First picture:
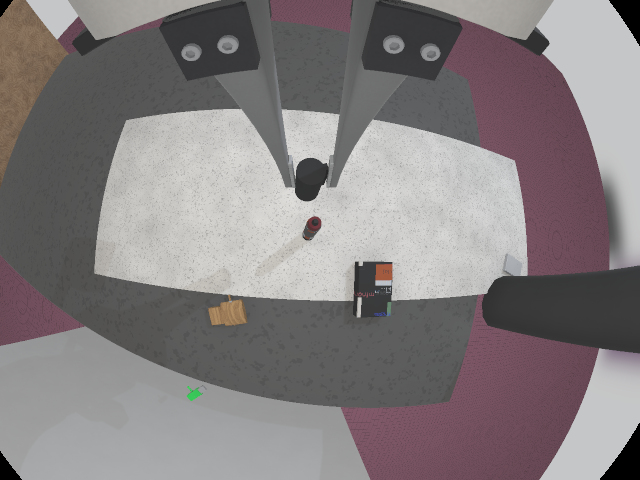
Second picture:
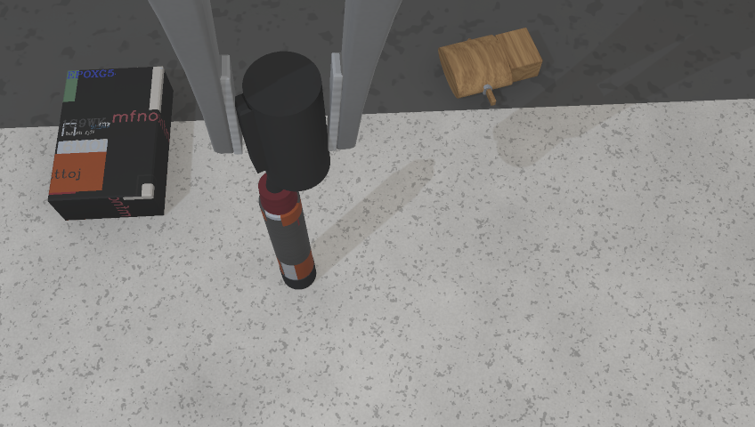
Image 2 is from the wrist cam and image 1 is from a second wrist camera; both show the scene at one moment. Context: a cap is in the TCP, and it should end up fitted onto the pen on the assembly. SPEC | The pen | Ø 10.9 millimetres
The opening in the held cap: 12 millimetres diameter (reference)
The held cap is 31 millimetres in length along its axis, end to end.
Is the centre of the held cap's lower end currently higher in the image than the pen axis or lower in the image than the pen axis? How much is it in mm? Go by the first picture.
Higher, 14 mm
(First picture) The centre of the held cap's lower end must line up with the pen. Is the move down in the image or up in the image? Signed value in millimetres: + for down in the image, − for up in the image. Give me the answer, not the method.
14
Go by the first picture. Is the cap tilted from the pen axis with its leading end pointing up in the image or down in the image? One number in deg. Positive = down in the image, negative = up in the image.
0.0
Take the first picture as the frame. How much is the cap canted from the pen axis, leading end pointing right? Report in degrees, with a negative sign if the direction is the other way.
0.0
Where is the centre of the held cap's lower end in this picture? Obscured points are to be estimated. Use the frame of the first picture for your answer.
(306, 190)
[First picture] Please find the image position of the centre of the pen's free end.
(315, 221)
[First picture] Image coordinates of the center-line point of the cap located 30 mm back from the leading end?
(310, 171)
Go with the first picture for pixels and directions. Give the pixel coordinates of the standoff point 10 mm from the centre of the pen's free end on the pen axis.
(317, 218)
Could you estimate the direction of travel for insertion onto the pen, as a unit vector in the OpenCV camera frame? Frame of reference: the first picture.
[-0.09, 0.13, 0.99]
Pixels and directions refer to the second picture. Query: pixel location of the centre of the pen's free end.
(272, 175)
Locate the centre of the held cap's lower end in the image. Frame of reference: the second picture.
(297, 162)
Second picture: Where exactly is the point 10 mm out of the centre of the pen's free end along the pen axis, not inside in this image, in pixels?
(268, 157)
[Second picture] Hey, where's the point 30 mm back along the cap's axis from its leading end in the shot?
(282, 86)
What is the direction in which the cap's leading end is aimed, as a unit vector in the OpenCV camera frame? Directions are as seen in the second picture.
[0.00, 0.43, 0.90]
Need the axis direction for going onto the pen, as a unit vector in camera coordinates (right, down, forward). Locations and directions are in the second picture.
[0.00, 0.43, 0.90]
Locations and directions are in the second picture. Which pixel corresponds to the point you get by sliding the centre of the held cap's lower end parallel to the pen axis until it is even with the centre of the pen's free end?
(308, 218)
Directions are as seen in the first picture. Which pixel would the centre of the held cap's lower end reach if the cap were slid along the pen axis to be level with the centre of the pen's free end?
(303, 202)
